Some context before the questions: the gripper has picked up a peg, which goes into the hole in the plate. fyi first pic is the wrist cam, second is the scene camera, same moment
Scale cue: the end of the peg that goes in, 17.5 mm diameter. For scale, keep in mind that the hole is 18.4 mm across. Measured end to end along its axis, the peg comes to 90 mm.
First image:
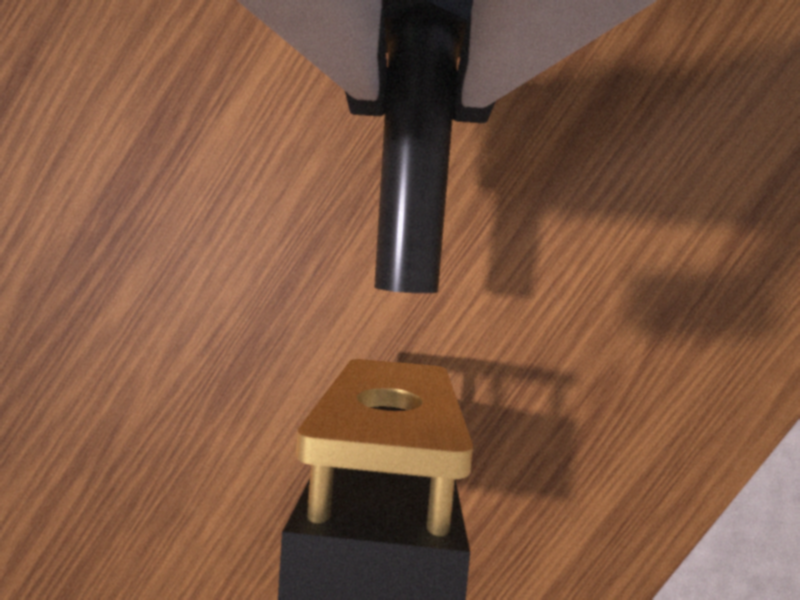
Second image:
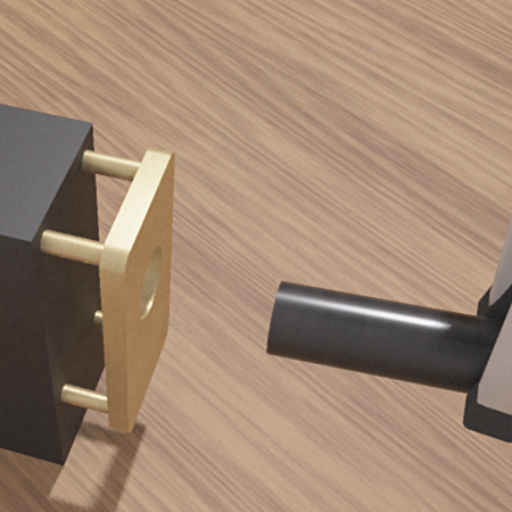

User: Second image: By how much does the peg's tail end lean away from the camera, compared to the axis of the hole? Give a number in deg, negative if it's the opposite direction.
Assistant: -3
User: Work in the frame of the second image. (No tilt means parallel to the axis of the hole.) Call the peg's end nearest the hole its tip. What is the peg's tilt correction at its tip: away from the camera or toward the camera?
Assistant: The tip needs 3° toward the camera.
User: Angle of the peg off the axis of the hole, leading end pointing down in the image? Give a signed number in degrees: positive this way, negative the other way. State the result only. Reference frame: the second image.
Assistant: 3
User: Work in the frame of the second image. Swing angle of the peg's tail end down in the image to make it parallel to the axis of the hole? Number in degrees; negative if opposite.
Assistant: 3
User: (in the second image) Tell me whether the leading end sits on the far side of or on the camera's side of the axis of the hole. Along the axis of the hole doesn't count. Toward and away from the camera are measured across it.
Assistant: Camera's side
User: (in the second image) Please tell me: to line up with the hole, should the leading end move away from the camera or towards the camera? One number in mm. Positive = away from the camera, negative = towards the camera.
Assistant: 1.7
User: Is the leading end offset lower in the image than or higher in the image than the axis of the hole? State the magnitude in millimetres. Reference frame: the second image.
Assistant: 1.3 mm lower
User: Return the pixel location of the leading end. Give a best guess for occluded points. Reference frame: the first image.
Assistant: (406, 289)
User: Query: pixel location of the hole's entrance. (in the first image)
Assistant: (389, 398)
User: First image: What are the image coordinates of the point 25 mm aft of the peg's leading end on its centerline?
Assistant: (412, 194)
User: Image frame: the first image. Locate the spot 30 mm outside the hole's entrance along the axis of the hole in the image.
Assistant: (398, 291)
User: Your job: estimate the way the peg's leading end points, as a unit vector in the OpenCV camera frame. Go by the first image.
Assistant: [-0.07, 0.99, 0.13]
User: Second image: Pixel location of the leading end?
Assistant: (274, 317)
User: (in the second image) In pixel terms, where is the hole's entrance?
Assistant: (151, 282)
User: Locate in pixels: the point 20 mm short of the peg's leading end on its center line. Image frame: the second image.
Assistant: (361, 334)
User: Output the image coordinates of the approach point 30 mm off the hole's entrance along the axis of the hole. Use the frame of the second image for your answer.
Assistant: (272, 311)
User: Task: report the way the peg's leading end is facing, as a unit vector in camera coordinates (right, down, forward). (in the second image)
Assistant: [-0.95, -0.20, 0.23]
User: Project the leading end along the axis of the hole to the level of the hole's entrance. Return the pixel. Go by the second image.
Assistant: (148, 287)
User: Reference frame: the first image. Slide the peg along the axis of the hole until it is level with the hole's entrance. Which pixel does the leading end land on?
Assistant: (397, 399)
